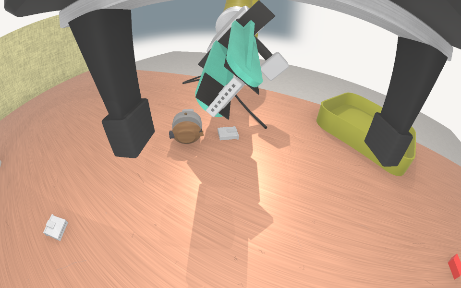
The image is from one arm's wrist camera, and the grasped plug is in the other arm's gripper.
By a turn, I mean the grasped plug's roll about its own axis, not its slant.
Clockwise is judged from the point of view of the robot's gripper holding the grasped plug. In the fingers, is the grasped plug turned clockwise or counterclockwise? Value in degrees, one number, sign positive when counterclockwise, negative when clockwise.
-5.9
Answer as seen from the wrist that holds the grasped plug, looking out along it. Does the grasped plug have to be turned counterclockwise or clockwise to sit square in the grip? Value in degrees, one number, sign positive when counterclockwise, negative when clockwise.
5.9
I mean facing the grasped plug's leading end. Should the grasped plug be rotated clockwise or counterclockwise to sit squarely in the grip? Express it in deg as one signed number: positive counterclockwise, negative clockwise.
-5.9
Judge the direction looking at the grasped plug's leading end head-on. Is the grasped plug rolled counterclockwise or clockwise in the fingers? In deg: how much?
counterclockwise, 5.9°
